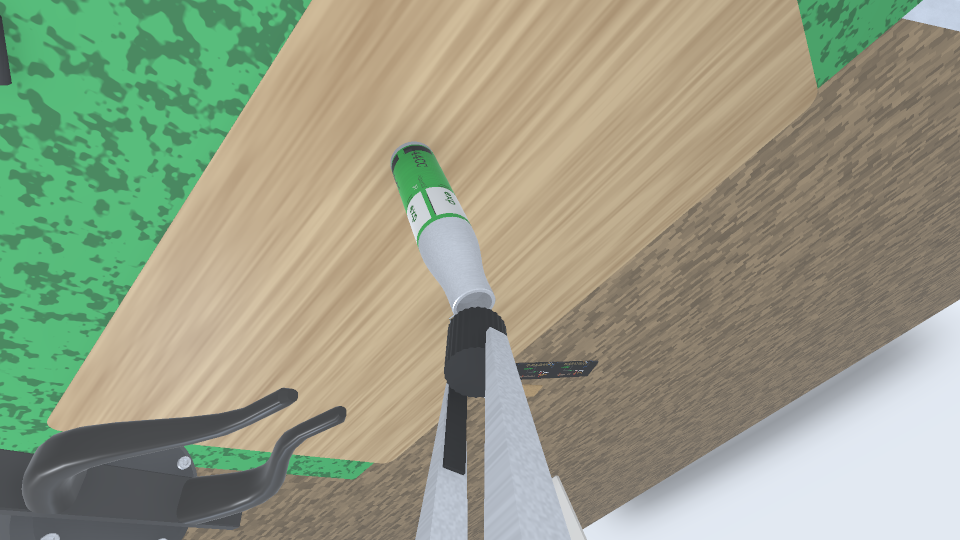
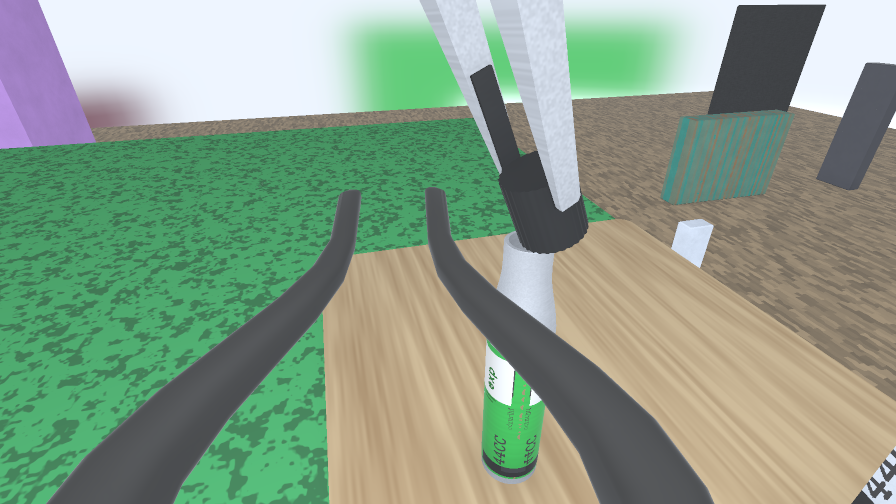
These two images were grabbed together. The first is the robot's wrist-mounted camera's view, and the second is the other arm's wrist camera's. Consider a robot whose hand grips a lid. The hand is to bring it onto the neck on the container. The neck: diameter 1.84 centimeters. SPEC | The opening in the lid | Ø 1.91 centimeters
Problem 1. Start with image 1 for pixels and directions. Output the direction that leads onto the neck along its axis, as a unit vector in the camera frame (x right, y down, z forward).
[-0.31, -0.65, 0.70]
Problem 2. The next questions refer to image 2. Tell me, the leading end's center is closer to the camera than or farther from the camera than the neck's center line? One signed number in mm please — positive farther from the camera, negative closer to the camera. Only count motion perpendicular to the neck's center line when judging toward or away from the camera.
-3.3
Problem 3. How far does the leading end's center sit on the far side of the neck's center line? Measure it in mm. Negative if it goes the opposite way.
-3.3
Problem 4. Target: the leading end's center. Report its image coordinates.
(552, 230)
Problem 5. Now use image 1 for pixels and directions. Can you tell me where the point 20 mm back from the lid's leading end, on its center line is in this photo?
(477, 363)
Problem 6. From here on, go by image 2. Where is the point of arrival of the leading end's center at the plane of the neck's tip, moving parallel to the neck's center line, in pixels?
(550, 246)
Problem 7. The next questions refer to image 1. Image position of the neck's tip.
(474, 305)
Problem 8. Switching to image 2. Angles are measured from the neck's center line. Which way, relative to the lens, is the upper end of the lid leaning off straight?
Toward the lens
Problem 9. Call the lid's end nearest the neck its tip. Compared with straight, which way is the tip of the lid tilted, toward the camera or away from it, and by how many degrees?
Away from the camera, 13°
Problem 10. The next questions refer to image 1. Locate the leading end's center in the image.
(477, 330)
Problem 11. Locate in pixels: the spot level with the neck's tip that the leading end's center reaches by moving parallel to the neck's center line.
(472, 319)
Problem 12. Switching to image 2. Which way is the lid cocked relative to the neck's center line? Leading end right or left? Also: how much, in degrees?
right, 18°
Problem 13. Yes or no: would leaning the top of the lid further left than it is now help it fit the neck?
no
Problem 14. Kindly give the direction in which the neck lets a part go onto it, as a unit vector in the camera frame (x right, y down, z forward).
[0.01, 0.87, 0.49]
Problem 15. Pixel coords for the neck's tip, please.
(529, 240)
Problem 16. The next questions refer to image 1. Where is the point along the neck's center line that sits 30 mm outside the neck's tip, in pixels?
(499, 364)
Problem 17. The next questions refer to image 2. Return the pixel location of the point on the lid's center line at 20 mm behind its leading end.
(538, 182)
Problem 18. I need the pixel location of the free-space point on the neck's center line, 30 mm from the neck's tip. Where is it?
(537, 159)
